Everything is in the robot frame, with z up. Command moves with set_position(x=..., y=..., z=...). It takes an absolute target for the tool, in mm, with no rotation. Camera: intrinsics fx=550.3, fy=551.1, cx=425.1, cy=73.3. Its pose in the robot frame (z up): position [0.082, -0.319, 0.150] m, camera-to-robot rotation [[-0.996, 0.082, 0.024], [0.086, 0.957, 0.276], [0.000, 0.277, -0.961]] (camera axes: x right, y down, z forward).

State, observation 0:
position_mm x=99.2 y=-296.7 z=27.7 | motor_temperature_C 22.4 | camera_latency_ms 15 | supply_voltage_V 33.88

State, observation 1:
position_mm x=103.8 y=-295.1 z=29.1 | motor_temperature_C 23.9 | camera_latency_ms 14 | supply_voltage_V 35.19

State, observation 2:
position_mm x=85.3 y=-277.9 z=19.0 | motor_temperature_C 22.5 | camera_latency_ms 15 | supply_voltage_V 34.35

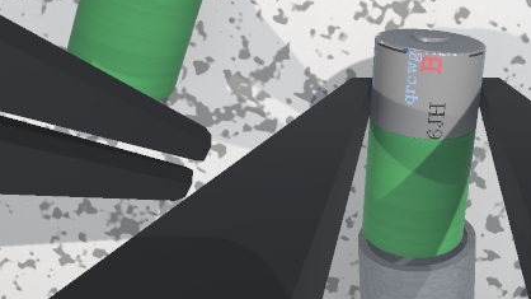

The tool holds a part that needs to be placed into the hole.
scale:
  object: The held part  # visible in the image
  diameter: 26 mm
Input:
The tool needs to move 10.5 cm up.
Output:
set_position(x=85.3, y=-277.9, z=124.0)
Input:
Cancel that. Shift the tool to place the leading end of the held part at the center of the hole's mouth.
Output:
set_position(x=84.3, y=-275.4, z=18.0)
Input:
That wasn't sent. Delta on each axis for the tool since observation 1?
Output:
x=-18.5 y=17.2 z=-10.1
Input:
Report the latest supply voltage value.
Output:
34.35 V
